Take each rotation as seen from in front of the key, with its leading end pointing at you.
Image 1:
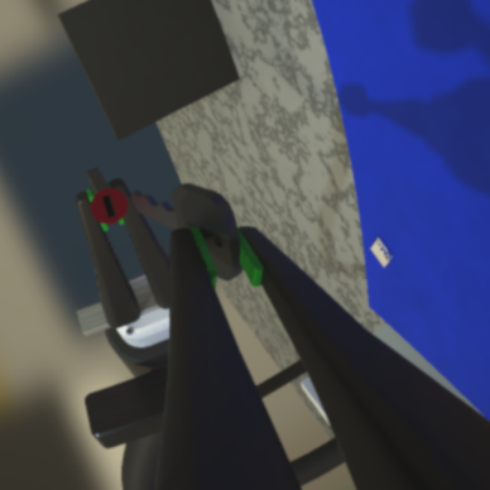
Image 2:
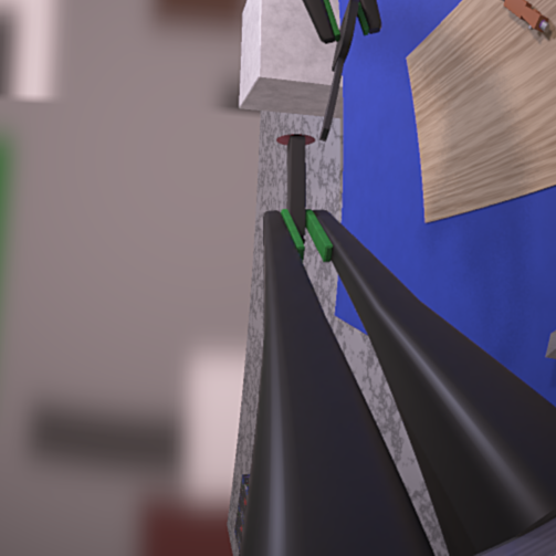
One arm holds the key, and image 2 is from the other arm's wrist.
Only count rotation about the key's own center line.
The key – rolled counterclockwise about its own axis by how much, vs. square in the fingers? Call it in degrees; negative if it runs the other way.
-16
